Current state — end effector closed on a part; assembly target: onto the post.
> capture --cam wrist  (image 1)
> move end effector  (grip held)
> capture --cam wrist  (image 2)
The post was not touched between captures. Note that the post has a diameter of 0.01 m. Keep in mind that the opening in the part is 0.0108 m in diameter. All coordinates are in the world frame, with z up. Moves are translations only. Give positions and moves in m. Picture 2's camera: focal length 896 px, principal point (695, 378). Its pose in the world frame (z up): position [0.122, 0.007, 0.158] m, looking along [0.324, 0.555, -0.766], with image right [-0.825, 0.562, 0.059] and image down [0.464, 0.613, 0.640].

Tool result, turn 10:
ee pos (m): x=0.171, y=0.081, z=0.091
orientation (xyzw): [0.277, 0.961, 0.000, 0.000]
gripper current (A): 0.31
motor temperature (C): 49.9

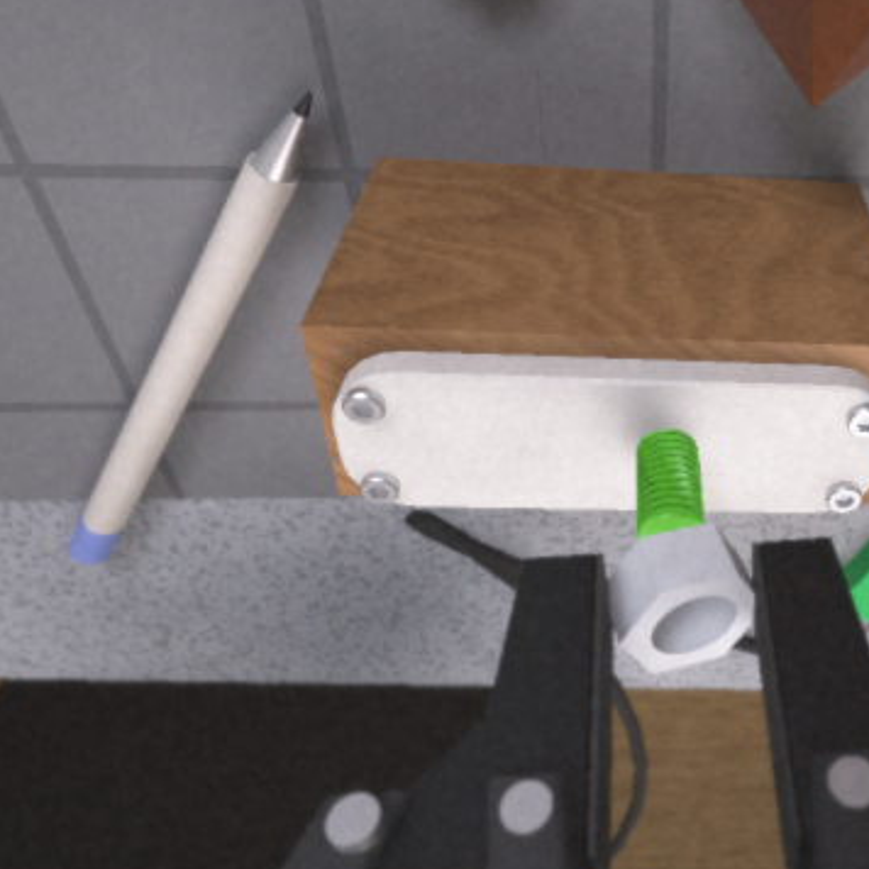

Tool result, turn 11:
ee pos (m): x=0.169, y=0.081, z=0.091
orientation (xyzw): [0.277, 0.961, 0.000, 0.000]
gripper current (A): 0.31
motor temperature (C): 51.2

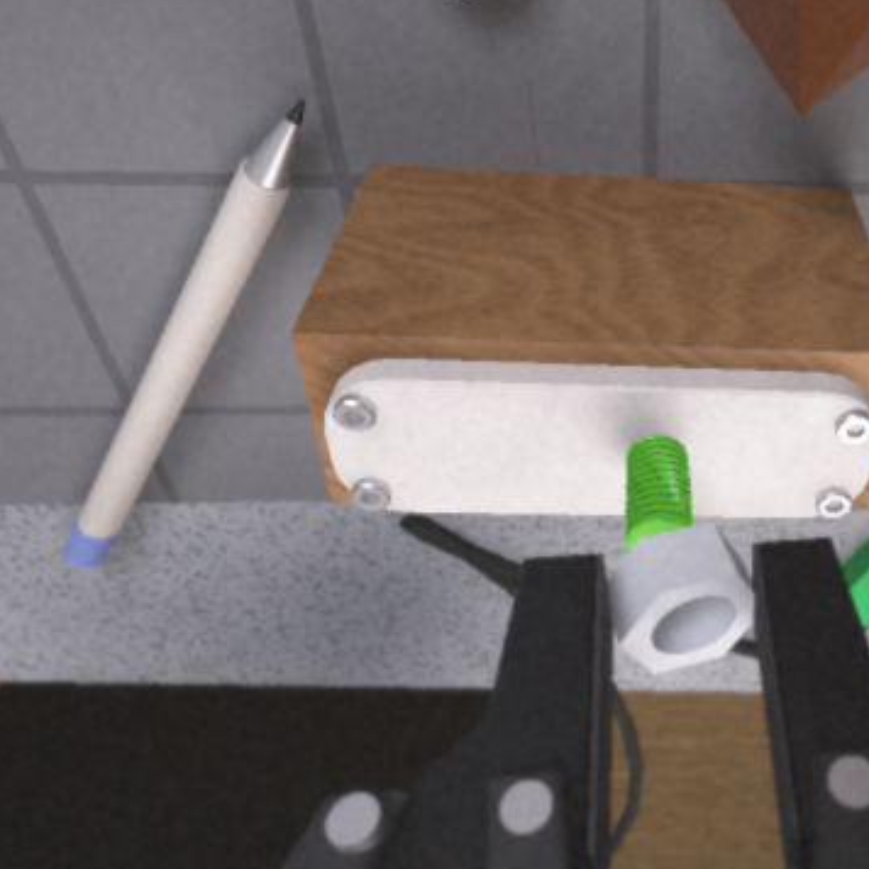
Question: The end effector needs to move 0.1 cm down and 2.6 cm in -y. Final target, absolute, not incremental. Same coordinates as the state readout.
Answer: x=0.169, y=0.055, z=0.090
